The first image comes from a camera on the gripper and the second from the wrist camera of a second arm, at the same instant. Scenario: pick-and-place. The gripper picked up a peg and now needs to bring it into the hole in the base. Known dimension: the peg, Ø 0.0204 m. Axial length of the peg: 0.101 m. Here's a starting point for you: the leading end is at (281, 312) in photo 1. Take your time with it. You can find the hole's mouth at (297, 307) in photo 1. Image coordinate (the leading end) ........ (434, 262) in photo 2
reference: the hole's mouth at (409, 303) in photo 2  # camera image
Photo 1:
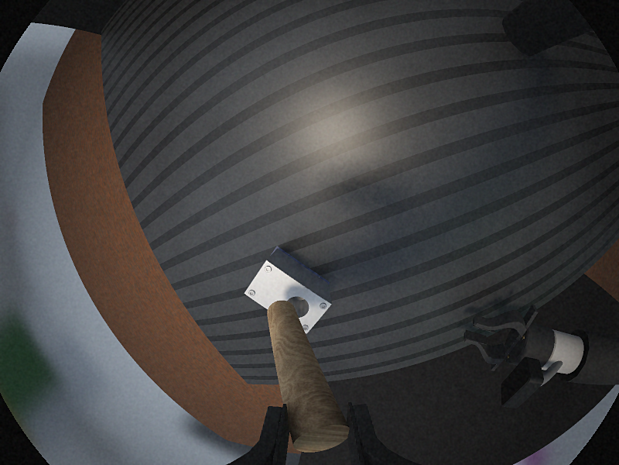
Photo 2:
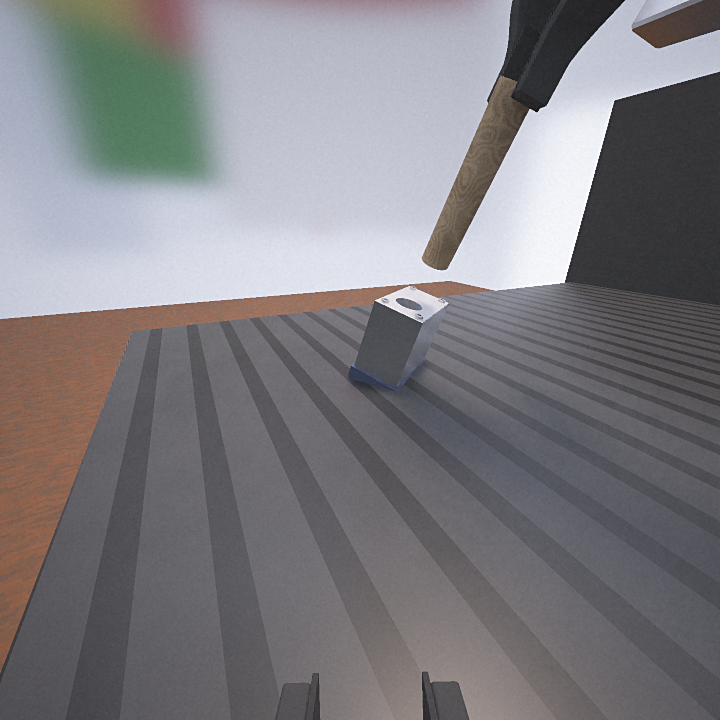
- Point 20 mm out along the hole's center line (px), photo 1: (295, 318)
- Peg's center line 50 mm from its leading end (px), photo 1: (294, 357)
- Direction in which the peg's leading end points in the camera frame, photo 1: [-0.24, -0.13, 0.96]
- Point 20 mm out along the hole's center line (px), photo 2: (418, 278)
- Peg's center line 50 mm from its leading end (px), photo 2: (469, 189)
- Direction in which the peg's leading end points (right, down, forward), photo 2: [-0.24, 0.66, 0.71]
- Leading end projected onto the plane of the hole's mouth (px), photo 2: (419, 302)
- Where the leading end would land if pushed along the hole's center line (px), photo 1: (286, 296)

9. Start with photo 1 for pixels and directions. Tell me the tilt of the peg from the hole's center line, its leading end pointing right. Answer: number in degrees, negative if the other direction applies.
-15

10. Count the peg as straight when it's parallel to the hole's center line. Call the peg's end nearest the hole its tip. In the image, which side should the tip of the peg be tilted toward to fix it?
Right

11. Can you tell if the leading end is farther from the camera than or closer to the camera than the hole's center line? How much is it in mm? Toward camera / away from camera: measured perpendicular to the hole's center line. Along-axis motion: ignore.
Closer, 8.1 mm

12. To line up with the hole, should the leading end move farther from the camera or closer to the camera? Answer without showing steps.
Farther

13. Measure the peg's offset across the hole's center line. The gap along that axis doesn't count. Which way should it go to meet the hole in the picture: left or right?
Right

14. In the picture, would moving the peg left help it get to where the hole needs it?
No

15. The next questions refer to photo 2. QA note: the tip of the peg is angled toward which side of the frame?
Left

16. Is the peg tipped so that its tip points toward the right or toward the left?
Its tip points toward the left.

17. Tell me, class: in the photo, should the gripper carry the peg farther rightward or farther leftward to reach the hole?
It should carry it farther leftward.
